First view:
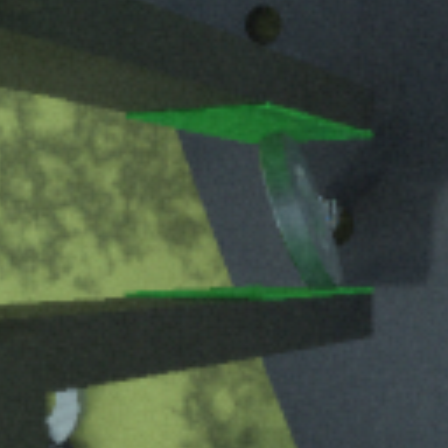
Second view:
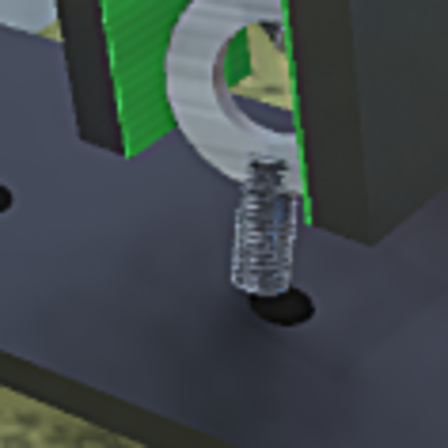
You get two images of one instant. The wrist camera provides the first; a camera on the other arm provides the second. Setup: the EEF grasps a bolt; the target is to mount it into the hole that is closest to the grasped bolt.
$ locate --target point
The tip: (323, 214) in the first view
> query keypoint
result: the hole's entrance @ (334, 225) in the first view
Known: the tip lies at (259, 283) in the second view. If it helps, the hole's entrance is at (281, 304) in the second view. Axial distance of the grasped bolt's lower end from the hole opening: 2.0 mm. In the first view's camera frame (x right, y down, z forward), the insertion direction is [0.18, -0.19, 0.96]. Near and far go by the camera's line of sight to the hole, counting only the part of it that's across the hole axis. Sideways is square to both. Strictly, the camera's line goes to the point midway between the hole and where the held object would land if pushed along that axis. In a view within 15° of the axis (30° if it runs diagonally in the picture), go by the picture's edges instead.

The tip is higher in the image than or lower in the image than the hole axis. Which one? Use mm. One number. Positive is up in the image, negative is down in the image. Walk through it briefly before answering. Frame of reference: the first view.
Tip at (323, 214), hole at (334, 225)
Gap along the axis ≈ 2.0 mm
Pushed straight in, it lands at (328, 212)
Its miss has a component of 15.0 px up in the image
Scale that way ≈ 6.01 px/mm
Offset = 15.0 / 6.01 = 2.5 mm
So: 2.5

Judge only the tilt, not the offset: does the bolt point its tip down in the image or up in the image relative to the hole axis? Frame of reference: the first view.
Down

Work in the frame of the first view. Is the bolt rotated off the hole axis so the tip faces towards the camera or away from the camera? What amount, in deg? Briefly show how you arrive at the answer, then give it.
Tip at (323, 214)
30 mm back along its center line: (292, 209)
If it were straight, that would be at (253, 248)
The difference has a component of 49.1 px towards the camera
At about 6.6 px/mm, that's 49.1 / 6.6 = 7.4 mm
Its rear end leans asin(7.4 / 30) = 14° that way, so its tip points away from the camera
So: 14° away
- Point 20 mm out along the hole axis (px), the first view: (292, 248)
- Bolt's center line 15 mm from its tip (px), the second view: (273, 151)
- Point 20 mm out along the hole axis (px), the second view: (305, 152)
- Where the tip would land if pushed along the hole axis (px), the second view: (257, 298)

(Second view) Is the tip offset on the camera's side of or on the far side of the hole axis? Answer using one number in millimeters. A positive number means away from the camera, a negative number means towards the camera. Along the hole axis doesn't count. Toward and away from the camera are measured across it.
0.3

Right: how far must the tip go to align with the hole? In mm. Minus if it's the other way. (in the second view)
2.5

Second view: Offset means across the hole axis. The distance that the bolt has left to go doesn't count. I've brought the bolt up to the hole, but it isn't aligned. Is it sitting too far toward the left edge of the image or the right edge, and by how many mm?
The left edge, 2.5 mm
